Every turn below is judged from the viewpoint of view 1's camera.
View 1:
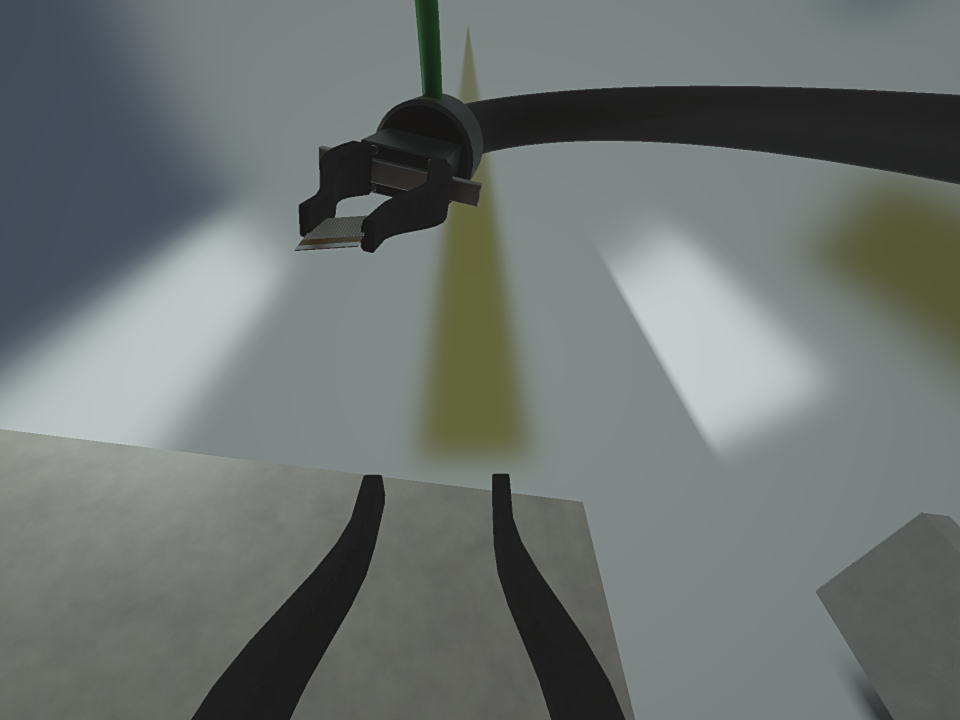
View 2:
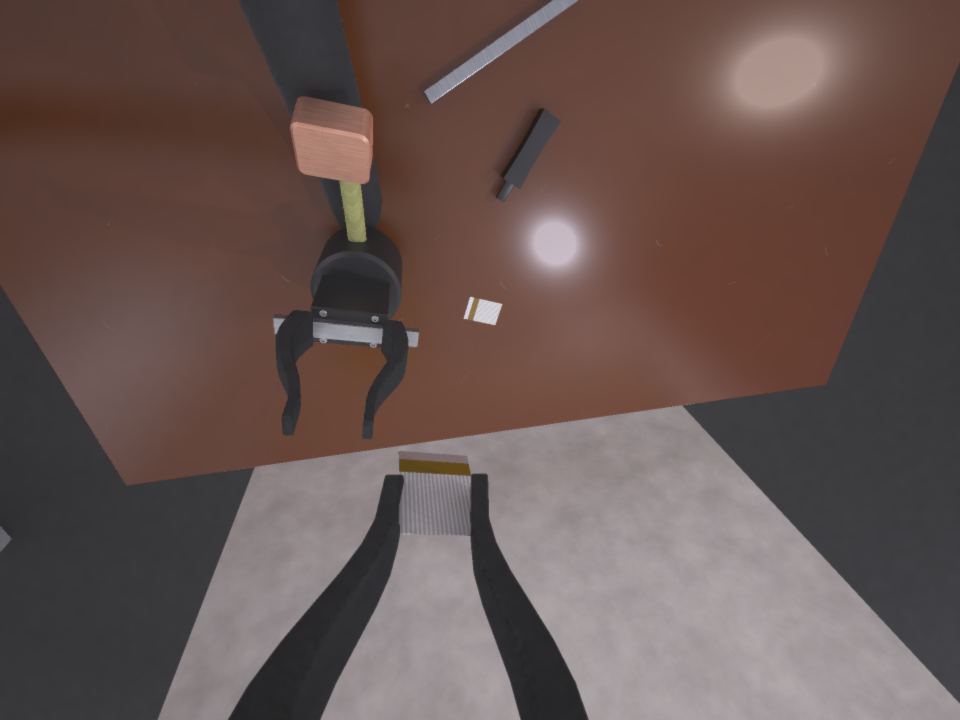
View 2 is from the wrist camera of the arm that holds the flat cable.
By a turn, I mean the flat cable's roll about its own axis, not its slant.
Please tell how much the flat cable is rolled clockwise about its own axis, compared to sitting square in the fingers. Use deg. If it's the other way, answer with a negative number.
-14
